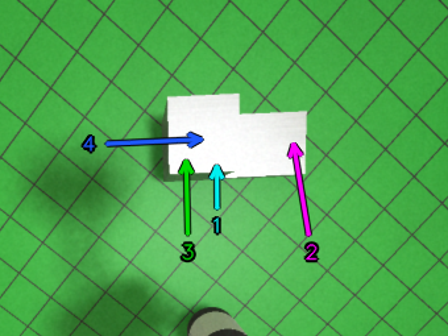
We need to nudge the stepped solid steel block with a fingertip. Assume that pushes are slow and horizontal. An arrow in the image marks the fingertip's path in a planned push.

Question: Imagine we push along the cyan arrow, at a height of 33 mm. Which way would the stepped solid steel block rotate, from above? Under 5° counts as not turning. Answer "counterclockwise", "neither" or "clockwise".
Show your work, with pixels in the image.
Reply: The push goes from (217, 207) to (216, 167).
In the image, it goes mostly up.
The center of mass is at (215, 145).
The push's line passes through the center of mass.
Pushing up, through the center of mass, slides it with almost no turn.
Answer: neither
